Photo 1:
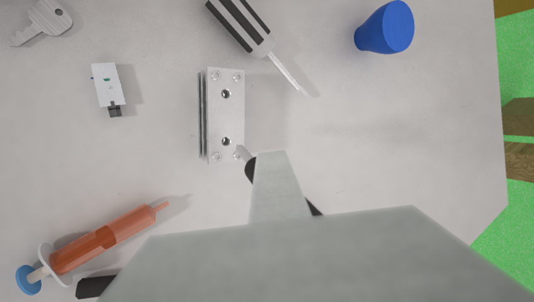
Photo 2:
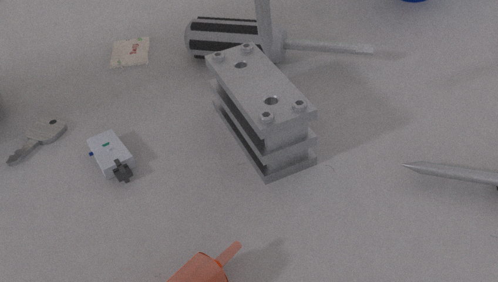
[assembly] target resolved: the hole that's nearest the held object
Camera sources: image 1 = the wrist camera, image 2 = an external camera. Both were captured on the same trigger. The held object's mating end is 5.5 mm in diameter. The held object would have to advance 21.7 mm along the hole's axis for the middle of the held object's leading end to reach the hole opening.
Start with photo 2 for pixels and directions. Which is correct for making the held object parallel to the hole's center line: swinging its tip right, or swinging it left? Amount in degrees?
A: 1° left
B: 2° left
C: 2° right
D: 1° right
B
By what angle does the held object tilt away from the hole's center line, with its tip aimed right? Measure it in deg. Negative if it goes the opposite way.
2
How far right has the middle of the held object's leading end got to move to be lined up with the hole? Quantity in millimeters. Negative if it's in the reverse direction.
0
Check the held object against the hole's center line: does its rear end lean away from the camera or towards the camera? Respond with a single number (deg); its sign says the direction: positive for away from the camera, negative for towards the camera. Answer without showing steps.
-12
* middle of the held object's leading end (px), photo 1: [236, 145]
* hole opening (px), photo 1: [226, 141]
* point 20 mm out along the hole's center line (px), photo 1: [236, 144]
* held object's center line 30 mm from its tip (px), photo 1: [250, 161]
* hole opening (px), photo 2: [271, 100]
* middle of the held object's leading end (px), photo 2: [267, 56]
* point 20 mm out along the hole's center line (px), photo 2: [268, 60]
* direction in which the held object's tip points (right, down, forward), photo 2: [0.11, 0.60, 0.79]
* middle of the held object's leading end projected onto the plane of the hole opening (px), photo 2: [271, 100]
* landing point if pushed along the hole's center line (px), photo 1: [226, 141]
